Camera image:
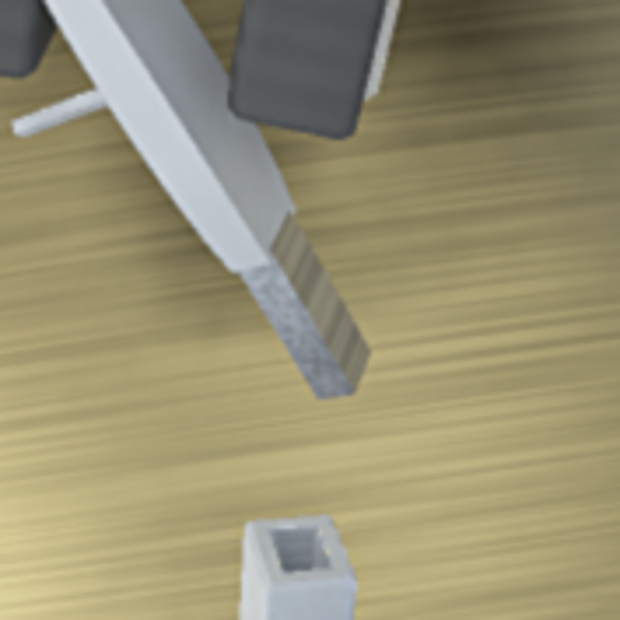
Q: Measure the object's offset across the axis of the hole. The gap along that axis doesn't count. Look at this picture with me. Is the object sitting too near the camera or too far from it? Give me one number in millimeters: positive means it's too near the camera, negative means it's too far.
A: -3.1 mm
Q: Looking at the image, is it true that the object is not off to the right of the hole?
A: No
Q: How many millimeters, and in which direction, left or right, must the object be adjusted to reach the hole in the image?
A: 1.9 mm, left
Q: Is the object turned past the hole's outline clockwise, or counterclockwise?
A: clockwise
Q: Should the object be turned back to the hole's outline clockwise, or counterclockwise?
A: counterclockwise
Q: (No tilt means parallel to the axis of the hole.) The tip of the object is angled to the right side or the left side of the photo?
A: It is angled to the right side.
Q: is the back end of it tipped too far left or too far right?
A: left
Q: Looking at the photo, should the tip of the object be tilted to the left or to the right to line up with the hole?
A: To the left.
